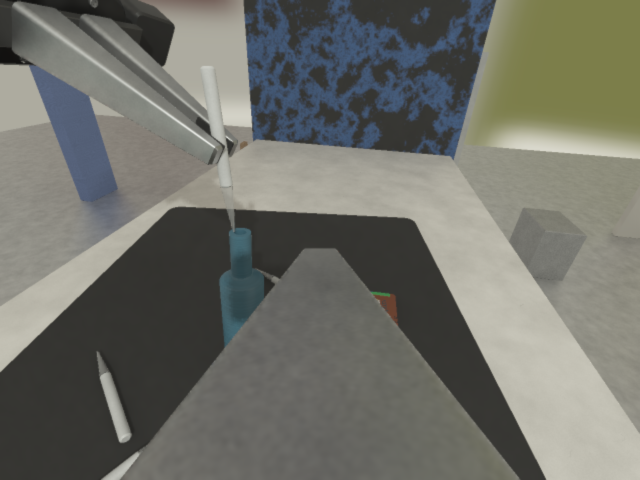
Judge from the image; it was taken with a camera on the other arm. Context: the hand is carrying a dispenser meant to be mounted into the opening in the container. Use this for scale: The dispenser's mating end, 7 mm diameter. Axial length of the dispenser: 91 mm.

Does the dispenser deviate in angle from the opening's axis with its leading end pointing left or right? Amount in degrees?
right, 6°
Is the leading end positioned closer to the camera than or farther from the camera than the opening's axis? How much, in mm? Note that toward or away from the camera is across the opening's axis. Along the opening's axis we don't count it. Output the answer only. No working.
farther, 1.0 mm
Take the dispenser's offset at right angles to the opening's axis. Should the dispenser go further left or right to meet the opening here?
right
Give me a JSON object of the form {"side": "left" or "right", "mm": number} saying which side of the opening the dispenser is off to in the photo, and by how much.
{"side": "left", "mm": 3.7}
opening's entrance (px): (240, 232)
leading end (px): (234, 231)
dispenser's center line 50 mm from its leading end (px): (220, 150)
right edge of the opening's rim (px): (246, 232)
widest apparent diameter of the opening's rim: 12 px
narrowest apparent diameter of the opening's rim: 5 px
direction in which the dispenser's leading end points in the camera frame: [0.02, 0.89, 0.46]
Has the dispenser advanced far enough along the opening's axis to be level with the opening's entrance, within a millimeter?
yes
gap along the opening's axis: 0.2 mm
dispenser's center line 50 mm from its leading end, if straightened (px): (230, 150)
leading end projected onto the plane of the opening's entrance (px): (234, 231)
